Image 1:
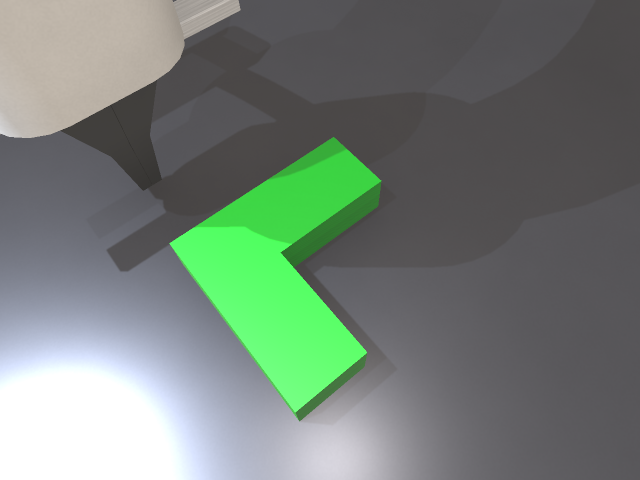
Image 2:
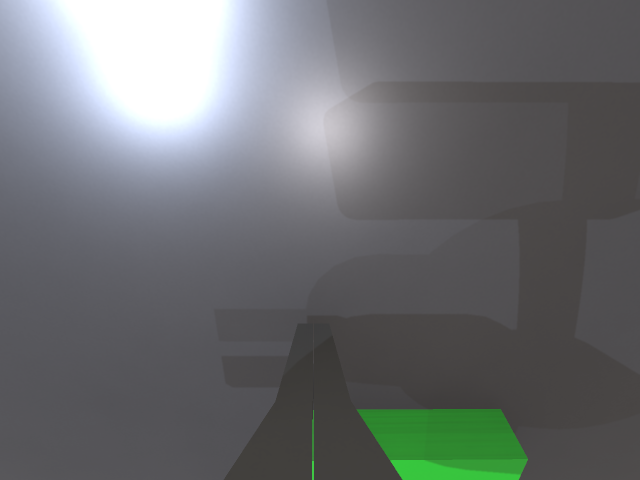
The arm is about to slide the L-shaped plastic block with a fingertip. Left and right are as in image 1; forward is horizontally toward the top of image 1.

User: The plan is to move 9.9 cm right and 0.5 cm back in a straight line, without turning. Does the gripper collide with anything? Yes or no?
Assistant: Yes
